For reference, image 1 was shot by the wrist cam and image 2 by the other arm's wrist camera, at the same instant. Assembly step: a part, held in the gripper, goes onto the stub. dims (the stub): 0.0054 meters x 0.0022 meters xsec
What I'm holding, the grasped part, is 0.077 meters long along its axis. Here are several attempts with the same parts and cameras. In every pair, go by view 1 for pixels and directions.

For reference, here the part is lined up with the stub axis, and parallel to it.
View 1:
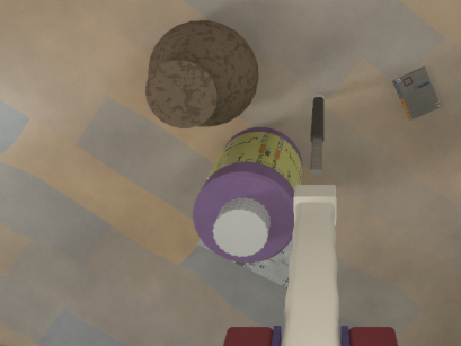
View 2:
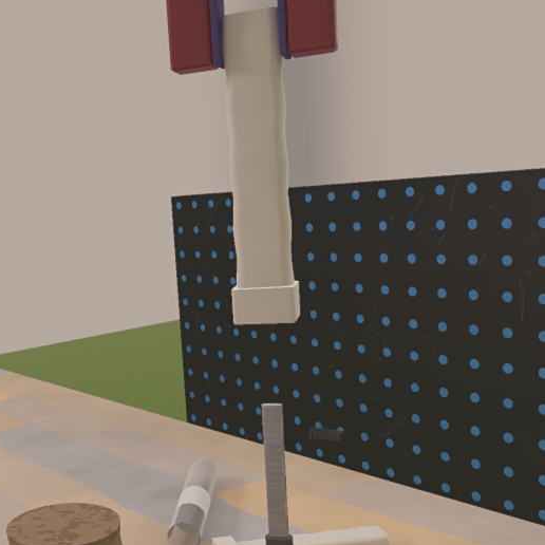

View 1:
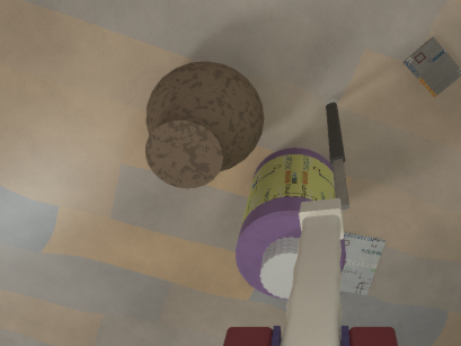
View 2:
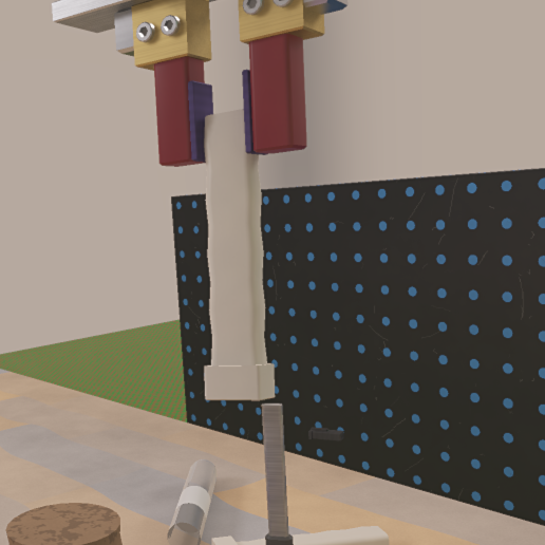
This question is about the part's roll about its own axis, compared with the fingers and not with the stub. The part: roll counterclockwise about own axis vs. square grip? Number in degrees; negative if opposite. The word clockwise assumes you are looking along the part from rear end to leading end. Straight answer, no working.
7

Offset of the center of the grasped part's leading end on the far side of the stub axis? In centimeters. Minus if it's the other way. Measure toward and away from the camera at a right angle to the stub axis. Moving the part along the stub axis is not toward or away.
0.13
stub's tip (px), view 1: (343, 207)
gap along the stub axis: 0.15 cm

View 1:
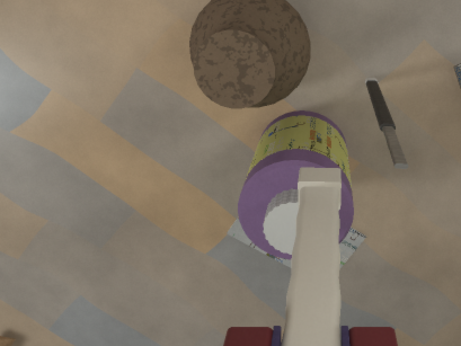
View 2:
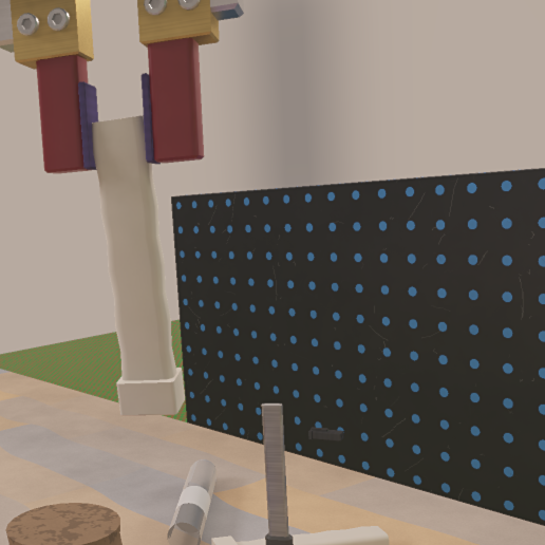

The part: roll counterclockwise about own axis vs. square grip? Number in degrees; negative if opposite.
-1

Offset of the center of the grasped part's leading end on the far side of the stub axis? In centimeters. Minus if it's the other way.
0.07
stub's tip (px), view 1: (401, 166)
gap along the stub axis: 0.10 cm

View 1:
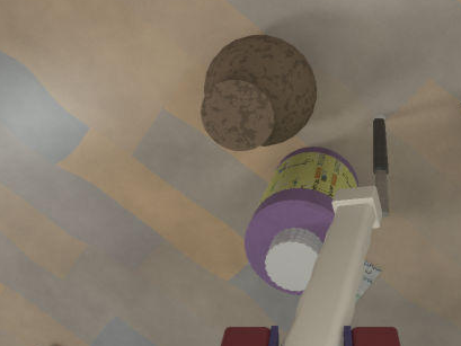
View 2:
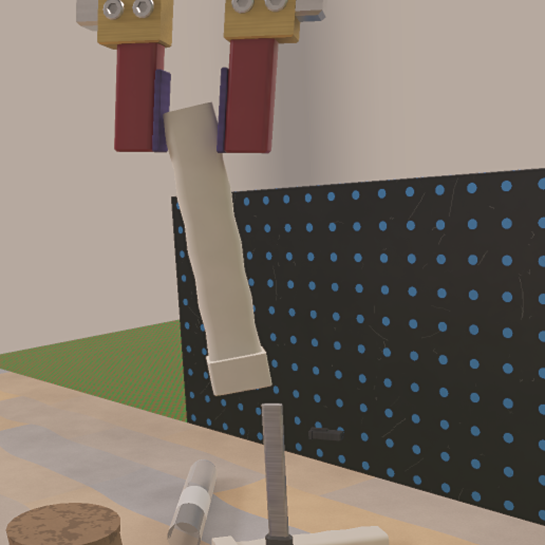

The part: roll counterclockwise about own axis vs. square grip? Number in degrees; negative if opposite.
14

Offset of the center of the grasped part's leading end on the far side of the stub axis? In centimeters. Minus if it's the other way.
-0.71
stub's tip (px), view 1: (382, 214)
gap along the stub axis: 0.32 cm

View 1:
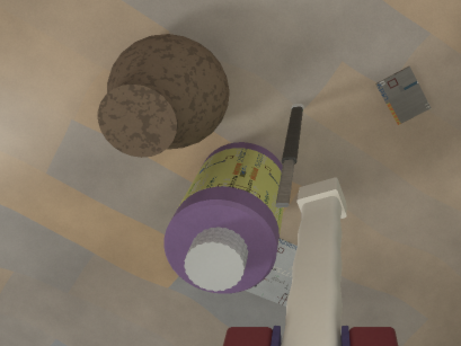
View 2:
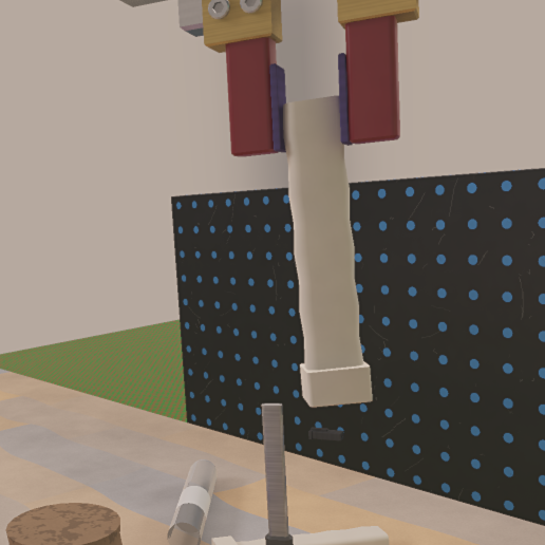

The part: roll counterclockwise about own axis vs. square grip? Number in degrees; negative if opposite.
19

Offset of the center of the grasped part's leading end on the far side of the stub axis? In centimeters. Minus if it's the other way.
-0.60
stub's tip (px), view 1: (282, 205)
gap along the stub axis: 0.06 cm

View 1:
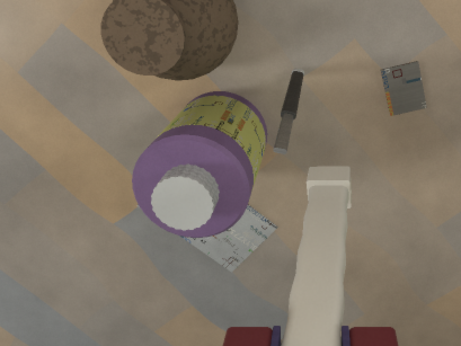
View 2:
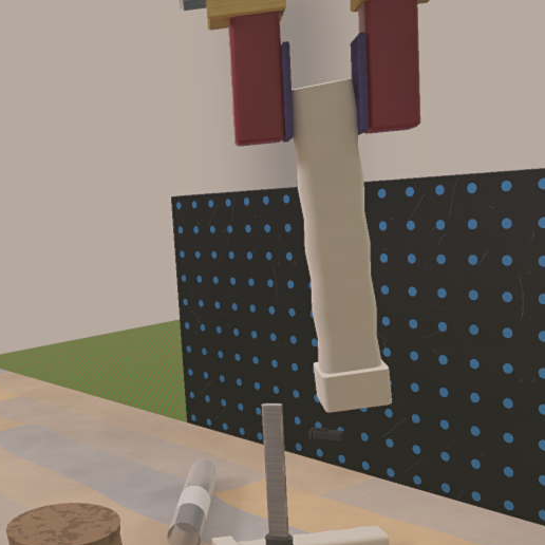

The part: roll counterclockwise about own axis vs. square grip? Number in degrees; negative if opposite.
4

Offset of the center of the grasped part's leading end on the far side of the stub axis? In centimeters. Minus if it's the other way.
0.86
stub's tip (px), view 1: (280, 150)
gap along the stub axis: 0.30 cm
